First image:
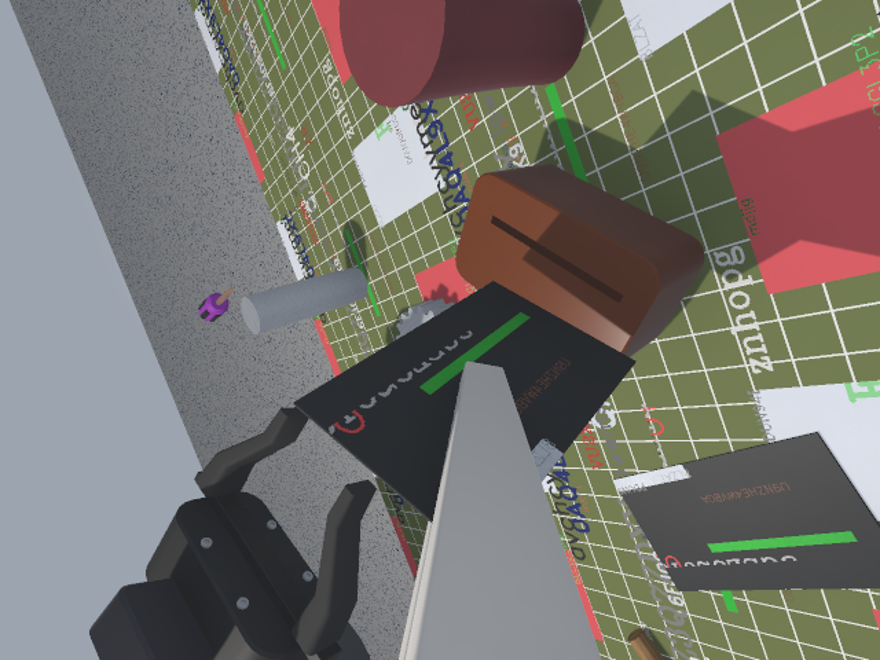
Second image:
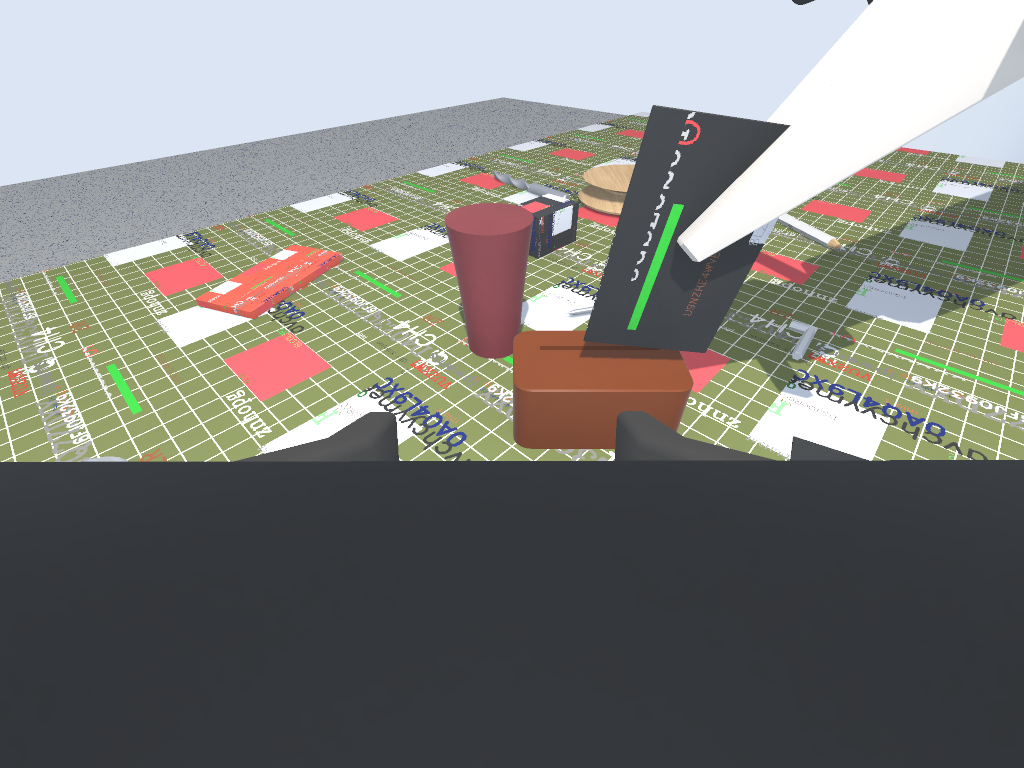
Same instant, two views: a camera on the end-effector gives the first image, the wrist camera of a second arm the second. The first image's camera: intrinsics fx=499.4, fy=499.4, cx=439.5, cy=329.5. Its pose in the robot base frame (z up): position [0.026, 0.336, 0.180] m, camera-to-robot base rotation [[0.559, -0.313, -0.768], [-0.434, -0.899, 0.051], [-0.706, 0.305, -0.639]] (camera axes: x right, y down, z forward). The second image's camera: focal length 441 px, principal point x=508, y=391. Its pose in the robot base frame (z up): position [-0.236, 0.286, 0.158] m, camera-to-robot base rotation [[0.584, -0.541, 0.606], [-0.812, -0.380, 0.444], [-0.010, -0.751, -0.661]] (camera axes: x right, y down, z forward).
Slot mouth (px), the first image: x=551, y=256
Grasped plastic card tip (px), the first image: x=560, y=319
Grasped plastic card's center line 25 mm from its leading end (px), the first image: x=521, y=351
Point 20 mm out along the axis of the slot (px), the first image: x=515, y=269
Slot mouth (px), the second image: x=600, y=348
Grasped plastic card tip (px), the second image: x=644, y=346
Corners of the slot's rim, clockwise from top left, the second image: x=539, y=346, x=659, y=346, x=661, y=350, x=540, y=350
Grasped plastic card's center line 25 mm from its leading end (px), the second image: x=665, y=296
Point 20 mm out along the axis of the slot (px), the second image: x=605, y=310
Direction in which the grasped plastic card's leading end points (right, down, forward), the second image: [-0.12, 0.73, 0.68]
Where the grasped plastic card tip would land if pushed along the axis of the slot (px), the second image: x=640, y=364
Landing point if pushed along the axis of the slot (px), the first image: x=575, y=310
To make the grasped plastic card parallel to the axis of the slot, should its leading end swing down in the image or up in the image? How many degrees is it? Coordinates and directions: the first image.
7 degrees down
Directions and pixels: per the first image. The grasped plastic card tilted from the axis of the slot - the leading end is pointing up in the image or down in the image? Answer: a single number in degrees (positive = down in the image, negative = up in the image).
-7
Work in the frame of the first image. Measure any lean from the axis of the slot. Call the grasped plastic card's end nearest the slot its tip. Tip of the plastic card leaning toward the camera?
No
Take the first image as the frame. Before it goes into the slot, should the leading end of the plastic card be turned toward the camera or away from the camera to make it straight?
toward
